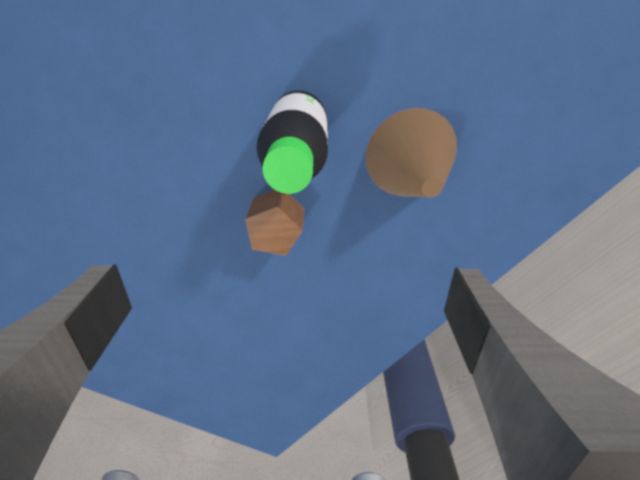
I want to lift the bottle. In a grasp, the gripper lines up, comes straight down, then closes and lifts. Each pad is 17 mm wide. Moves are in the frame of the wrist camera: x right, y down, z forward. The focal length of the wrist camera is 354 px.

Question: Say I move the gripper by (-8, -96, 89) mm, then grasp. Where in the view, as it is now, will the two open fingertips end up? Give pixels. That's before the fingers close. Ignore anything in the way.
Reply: (199, 94) and (377, 96)

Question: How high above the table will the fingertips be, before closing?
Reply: 99 mm

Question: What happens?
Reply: The fingers miss it, and close on air.

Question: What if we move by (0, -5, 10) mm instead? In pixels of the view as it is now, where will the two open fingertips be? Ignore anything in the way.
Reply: (140, 267) and (438, 269)
